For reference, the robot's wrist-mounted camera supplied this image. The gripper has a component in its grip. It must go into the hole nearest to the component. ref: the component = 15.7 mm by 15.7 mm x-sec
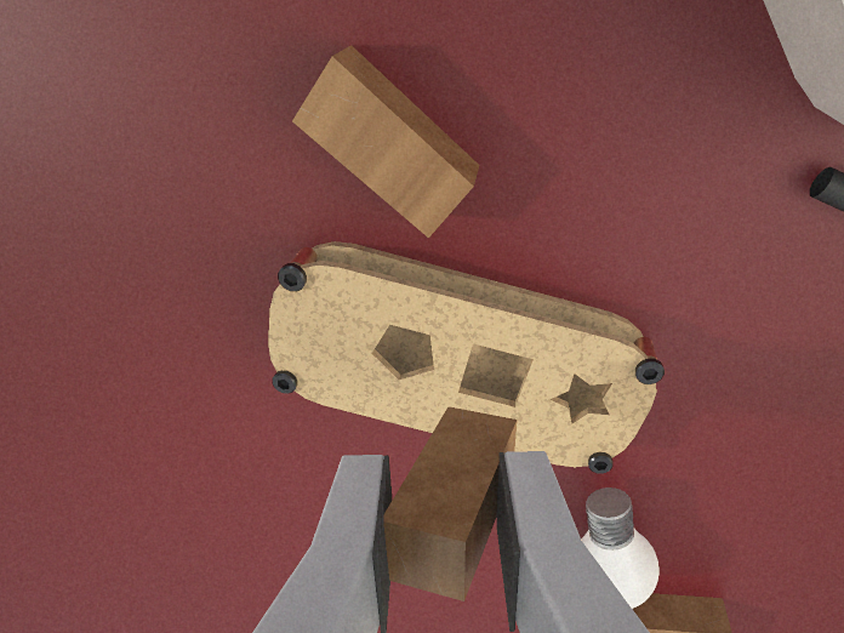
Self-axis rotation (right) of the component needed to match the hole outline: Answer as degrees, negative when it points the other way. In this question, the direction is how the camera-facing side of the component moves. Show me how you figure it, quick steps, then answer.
Across its tip, its midline runs from [448, 434] to [514, 448]
Matched to the hole, that would run from [449, 428] to [513, 454]
So it's rolled about 14° left
=> +14
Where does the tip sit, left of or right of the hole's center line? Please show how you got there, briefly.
Tip at [481, 441], hole at [494, 376]
Gap along the axis ≈ 29.5 mm
Pushed straight in, it lands at [489, 369]
Its miss has a component of 5.8 px left
Scale that way ≈ 3.79 px/mm
Offset = 5.8 / 3.79 = 1.5 mm
=> Left
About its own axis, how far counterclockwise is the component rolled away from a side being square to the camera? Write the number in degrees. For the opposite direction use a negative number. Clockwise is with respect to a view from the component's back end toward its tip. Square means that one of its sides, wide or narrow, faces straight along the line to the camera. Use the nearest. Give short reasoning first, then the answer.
Across its tip, its midline runs from [448, 434] to [514, 448]
Square to the camera, that would run from [449, 426] to [512, 456]
So it's rolled about 18° counterclockwise
=> +18
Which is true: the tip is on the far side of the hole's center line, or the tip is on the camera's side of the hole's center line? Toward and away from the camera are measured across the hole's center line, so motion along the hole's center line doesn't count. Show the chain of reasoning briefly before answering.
Tip at [481, 441], hole at [494, 376]
Gap along the axis ≈ 29.5 mm
Pushed straight in, it lands at [489, 369]
Its miss has a component of 6.4 px towards the camera
Scale that way ≈ 3.15 px/mm
Offset = 6.4 / 3.15 = 2.0 mm
=> Camera's side
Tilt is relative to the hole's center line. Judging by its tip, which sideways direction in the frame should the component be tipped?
Left
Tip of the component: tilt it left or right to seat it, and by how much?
Left by 12°
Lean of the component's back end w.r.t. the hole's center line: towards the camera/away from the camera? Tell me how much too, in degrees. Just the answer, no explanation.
Towards, 2 deg
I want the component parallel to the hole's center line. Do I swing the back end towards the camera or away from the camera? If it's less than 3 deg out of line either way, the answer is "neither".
neither
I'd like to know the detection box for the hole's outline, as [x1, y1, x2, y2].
[458, 343, 533, 407]
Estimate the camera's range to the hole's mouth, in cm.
16.4 cm
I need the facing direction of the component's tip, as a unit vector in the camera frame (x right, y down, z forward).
[0.33, -0.56, 0.76]
